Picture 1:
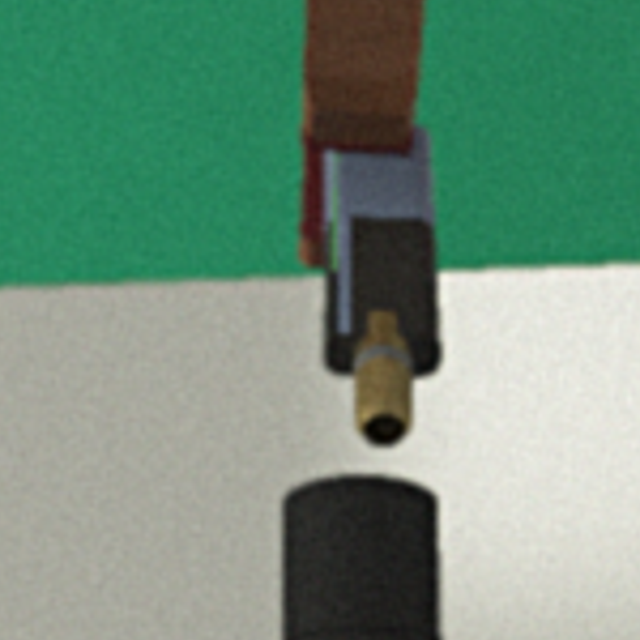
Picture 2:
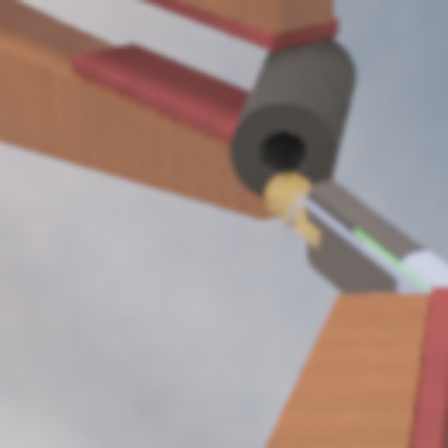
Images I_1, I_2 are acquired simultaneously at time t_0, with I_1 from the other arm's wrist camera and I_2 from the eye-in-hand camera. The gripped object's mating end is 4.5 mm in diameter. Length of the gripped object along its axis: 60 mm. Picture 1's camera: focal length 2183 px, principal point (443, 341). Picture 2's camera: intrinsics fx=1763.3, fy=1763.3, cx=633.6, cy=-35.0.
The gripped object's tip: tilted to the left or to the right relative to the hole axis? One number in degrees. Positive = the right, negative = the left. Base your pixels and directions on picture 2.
-31
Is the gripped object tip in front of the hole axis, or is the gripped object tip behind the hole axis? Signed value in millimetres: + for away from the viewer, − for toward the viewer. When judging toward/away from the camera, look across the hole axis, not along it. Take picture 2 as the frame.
1.5
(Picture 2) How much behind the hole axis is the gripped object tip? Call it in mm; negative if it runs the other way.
1.5
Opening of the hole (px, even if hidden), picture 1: (360, 503)
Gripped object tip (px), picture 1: (384, 430)
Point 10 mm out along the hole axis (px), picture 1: (359, 375)
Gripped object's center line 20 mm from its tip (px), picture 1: (381, 289)
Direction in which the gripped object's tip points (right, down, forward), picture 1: [0.03, 0.53, -0.85]
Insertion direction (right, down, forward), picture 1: [0.02, 0.90, -0.44]
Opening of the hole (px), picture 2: (283, 153)
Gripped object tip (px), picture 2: (280, 190)
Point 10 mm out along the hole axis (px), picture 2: (271, 190)
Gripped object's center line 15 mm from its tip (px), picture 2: (348, 244)
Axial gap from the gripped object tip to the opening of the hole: 5.8 mm
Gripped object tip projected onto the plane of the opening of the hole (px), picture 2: (287, 168)
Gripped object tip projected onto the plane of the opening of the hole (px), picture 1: (385, 505)
